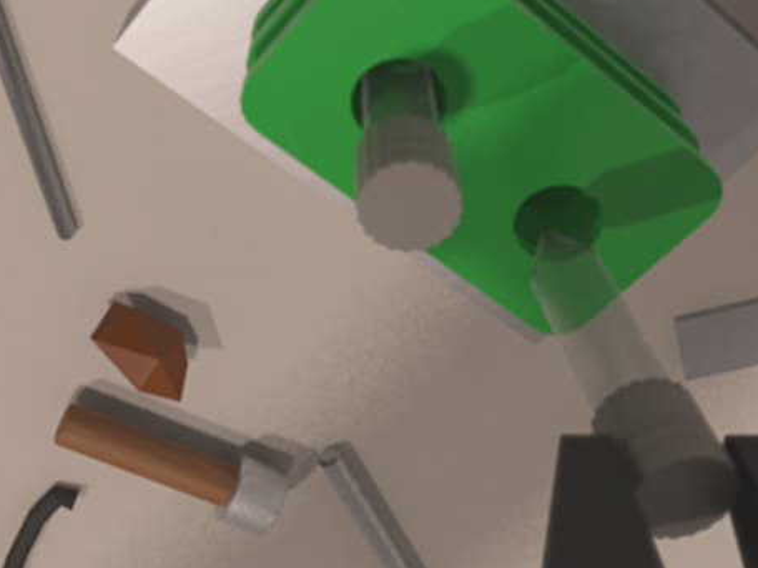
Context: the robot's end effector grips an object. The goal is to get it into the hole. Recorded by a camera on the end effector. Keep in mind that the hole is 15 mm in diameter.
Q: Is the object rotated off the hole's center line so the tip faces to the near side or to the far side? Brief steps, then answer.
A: If it were straight, the object would be seen about 34° from end-on
It's seen about 38° from end-on
Its tail end leans 38 - 34 = 4° to the far side, so its tip points to the near side
So: Near side
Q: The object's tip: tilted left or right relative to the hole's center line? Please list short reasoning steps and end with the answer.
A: Tip at [547, 237]
50 mm back along its center line: [663, 459]
If it were straight, that would be at [611, 455]
The difference has a component of 49.7 px right
At about 8.16 px/mm, that's 49.7 / 8.16 = 6.1 mm
Its tail end leans asin(6.1 / 50) = 7° that way, so its tip points left
So: Left
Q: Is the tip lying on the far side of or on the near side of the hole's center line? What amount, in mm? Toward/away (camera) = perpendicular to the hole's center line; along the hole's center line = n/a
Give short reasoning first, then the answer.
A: Tip at [547, 237], hole at [558, 223]
Gap along the axis ≈ 4.6 mm
Pushed straight in, it lands at [543, 222]
Its miss has a component of 5.6 px to the near side
Scale that way ≈ 5.03 px/mm
Offset = 5.6 / 5.03 = 1.1 mm
So: Near side, 1.1 mm
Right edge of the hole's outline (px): [602, 211]
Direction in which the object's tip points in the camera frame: [-0.14, -0.52, 0.85]
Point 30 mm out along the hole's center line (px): [592, 335]
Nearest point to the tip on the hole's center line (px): [562, 238]
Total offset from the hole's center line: 2.5 mm
